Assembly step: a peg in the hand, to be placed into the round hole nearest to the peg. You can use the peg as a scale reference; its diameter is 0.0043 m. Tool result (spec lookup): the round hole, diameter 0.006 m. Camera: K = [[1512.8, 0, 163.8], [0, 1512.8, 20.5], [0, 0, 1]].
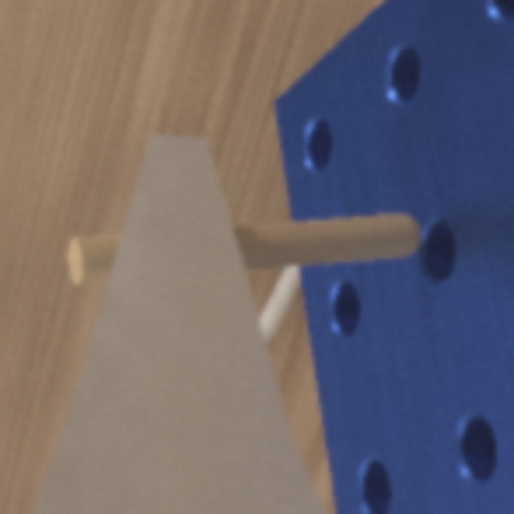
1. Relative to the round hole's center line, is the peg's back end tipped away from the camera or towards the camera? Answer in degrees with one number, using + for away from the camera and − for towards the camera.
3

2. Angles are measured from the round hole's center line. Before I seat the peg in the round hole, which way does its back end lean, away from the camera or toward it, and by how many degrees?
Away from the camera, by 3 degrees.

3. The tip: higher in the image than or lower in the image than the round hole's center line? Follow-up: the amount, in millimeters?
higher, 1.6 mm

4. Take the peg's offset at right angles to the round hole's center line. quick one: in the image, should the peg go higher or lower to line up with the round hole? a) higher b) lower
b

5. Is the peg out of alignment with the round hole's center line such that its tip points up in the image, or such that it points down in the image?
up

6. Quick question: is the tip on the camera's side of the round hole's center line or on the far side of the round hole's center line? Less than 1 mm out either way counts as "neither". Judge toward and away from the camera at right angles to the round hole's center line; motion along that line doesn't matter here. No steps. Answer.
far side

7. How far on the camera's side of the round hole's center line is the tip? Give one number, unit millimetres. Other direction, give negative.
-1.5

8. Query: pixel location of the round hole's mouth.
(437, 250)

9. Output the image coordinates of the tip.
(418, 234)

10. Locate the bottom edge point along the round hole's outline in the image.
(436, 280)

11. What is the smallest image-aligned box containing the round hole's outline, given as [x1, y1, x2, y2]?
[420, 221, 453, 280]

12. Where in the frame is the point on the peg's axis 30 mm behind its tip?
(139, 256)

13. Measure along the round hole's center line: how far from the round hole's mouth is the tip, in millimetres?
1.3 mm

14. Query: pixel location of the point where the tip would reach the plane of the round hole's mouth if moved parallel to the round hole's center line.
(428, 234)

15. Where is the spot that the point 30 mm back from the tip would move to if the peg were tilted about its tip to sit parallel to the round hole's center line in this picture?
(145, 225)
